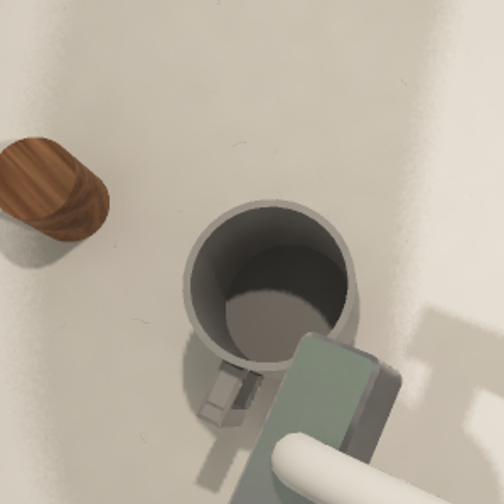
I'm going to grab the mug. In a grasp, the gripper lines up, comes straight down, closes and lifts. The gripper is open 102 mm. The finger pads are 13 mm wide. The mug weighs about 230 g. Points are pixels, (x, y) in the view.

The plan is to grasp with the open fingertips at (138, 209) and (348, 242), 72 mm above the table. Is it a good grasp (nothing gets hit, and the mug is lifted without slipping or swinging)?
No
